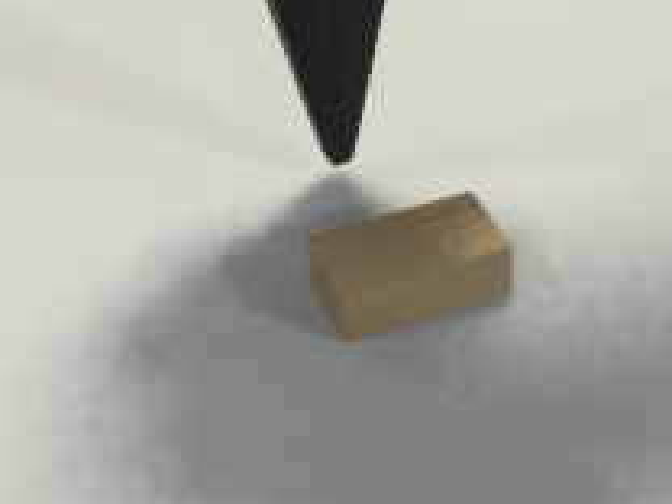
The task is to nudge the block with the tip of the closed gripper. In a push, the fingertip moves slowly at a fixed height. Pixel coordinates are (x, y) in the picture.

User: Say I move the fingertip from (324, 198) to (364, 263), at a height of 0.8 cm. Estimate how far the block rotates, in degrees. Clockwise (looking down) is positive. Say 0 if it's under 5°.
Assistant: -21
